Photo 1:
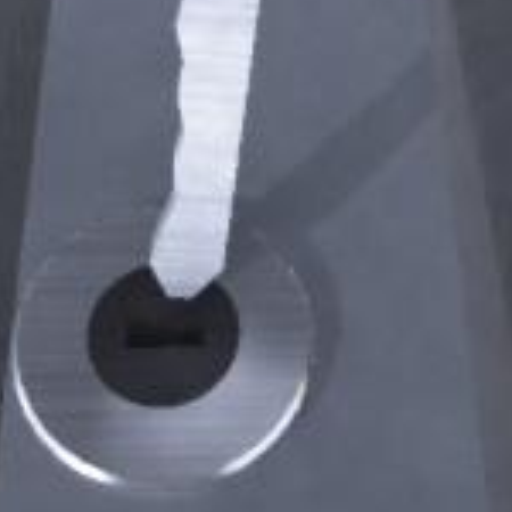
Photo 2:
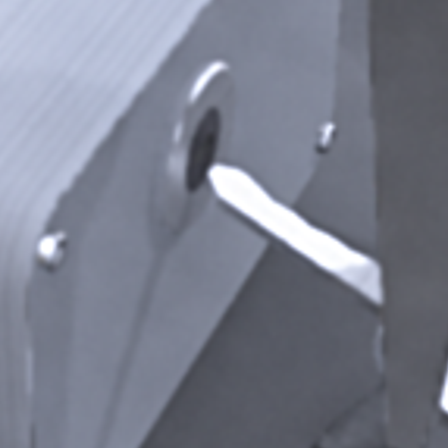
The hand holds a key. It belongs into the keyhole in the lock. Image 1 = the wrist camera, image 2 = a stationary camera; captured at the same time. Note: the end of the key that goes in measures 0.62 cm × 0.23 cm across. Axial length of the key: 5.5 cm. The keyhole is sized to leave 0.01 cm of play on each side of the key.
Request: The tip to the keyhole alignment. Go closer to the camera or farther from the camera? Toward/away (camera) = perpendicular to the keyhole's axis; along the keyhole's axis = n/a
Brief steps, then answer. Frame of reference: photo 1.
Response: Photo 1: tip at (179, 287), keyhole at (163, 332)
Photo 2: tip at (210, 175), keyhole at (202, 150)
Let g be the gap along the axis, d the offset away from photo 1's camera, and s the offset to the right in photo 1
s ≈ 1.5 mm
In photo 1 it looks 3.2 mm out along the axis: 0.5 g + 0.86 d - 0.01 s = 3.2
In photo 2 it looks 1.9 mm out along the axis: 0.95 g + 0.21 d - 0.22 s = 1.9
Solving: g = 1.7 mm, d = 2.7 mm
Answer: closer
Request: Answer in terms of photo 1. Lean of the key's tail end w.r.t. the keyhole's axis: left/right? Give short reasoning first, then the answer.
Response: Tip at (179, 287)
20 mm back along its center line: (206, 71)
If it were straight, that would be at (172, 129)
The difference has a component of 38.3 px right
At about 13.53 px/mm, that's 38.3 / 13.53 = 2.8 mm
Its tail end leans asin(2.8 / 20) = 8° that way, so its tip points left
Answer: right
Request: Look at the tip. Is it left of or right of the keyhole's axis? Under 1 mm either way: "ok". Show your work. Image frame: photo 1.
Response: Tip at (179, 287), keyhole at (163, 332)
Gap along the axis ≈ 1.7 mm
Pushed straight in, it lands at (180, 299)
Its miss has a component of 18.6 px right
Scale that way ≈ 12.48 px/mm
Offset = 18.6 / 12.48 = 1.5 mm
Answer: right
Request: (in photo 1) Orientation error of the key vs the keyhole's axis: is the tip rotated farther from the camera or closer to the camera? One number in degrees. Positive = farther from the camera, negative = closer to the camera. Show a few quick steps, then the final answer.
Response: Tip at (179, 287)
20 mm back along its center line: (206, 71)
If it were straight, that would be at (172, 129)
The difference has a component of 65.5 px farther from the camera
At about 10.91 px/mm, that's 65.5 / 10.91 = 6.0 mm
Its tail end leans asin(6.0 / 20) = 17° that way, so its tip points closer to the camera
Answer: -17
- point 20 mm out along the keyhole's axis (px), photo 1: (154, 178)
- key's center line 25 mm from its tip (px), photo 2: (363, 280)
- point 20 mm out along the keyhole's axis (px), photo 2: (341, 189)
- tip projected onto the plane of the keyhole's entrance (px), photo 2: (198, 171)
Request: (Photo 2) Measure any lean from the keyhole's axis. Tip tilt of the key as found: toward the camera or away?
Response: As found, the tip is tilted 7° toward the camera.
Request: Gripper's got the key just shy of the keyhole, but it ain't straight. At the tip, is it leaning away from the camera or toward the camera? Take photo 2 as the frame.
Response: Toward
